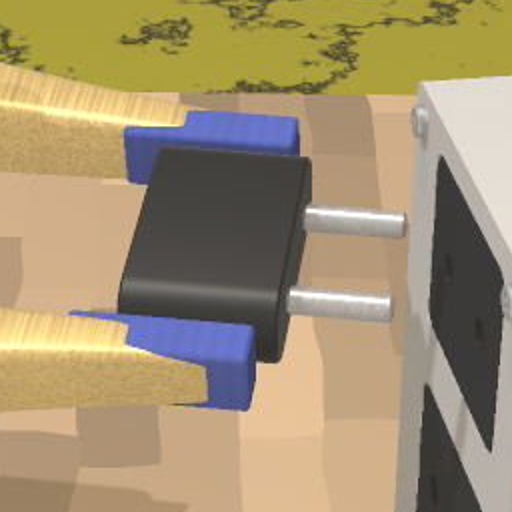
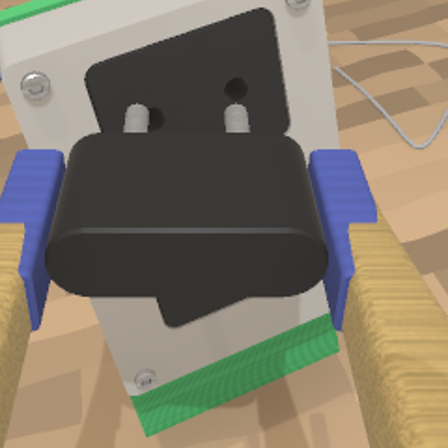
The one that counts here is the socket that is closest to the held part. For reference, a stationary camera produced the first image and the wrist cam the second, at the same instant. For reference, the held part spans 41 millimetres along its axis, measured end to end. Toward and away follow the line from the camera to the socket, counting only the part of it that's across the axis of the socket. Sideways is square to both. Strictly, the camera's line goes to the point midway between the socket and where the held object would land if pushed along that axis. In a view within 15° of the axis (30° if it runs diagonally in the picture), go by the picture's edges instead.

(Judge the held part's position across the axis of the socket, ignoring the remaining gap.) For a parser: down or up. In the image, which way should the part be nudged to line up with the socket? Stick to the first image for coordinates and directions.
down
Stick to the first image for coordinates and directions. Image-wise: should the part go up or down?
Down
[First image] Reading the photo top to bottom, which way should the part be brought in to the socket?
Toward the bottom
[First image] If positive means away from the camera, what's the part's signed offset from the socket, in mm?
+0.8 mm
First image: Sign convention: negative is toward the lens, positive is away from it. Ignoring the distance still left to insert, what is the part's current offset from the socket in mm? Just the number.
0.8
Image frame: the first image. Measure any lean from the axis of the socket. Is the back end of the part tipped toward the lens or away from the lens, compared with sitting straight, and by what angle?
Away from the lens, 16°
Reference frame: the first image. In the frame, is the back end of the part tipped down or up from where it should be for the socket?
up
